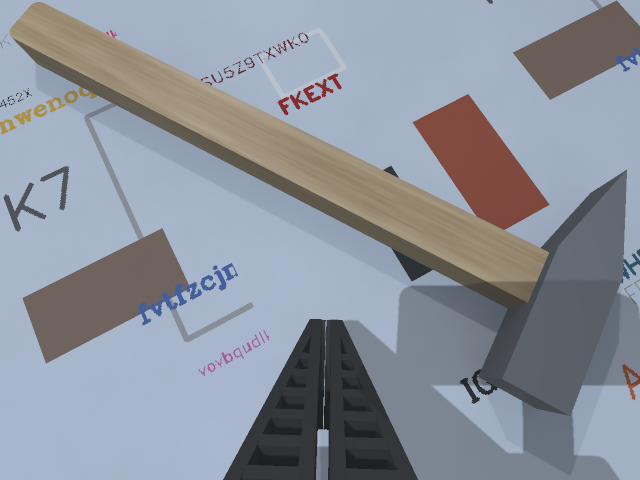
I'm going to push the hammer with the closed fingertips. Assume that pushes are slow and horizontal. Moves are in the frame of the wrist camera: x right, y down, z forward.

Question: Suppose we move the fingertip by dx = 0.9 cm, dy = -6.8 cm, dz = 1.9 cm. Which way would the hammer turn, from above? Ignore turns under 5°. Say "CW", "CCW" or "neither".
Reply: CW
